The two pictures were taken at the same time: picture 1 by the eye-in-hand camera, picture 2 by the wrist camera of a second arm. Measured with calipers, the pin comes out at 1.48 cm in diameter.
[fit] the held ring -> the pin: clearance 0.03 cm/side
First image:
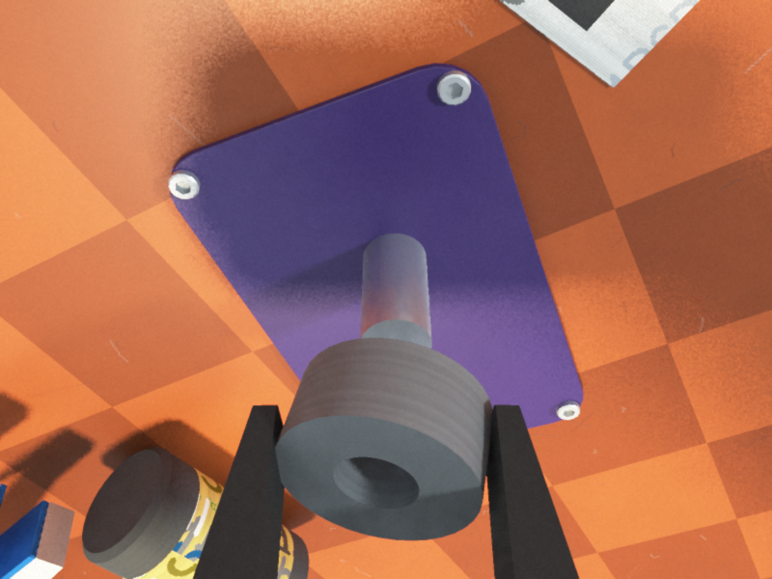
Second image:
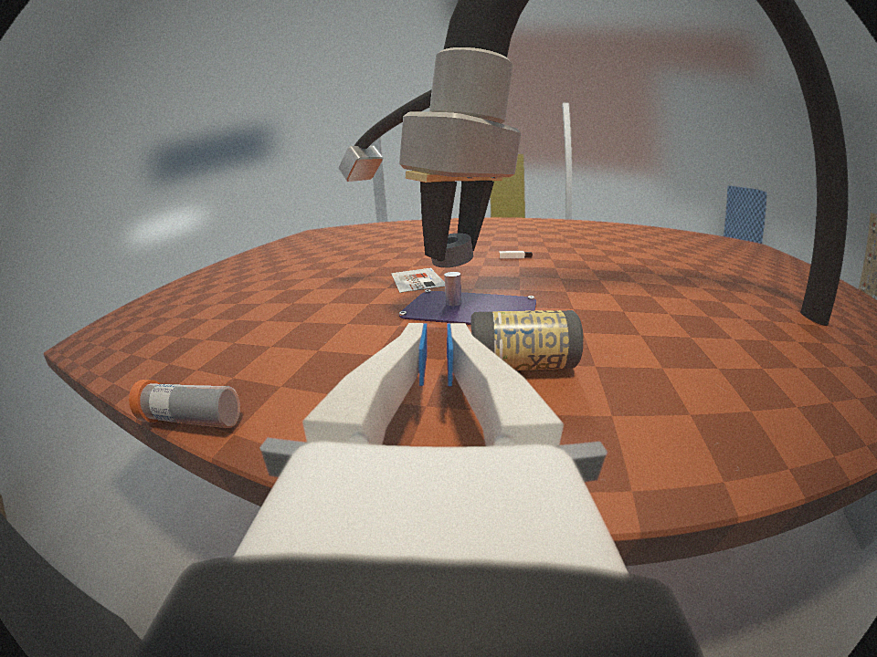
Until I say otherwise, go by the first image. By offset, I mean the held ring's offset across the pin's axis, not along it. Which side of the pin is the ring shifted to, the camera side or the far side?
The far side, 1 mm.

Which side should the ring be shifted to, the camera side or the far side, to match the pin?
The camera side, 1 mm.

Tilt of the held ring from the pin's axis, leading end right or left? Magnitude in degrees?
right, 12.0 degrees

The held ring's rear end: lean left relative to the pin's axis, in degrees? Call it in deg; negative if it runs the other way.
+12.0

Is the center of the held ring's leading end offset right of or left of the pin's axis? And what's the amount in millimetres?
0 mm

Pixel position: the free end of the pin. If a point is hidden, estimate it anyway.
(395, 345)

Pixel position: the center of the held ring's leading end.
(395, 405)

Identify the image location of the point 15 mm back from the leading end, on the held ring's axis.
(379, 471)

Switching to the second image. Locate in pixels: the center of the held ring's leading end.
(452, 258)

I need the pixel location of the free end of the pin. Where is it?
(452, 274)

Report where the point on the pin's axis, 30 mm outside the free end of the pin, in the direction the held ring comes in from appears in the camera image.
(450, 241)

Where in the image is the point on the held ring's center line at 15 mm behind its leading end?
(449, 243)

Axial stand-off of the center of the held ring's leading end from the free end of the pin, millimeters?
14 mm

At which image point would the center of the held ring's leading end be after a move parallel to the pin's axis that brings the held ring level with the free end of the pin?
(453, 274)

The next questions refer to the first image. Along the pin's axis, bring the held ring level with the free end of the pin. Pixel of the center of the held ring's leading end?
(395, 350)
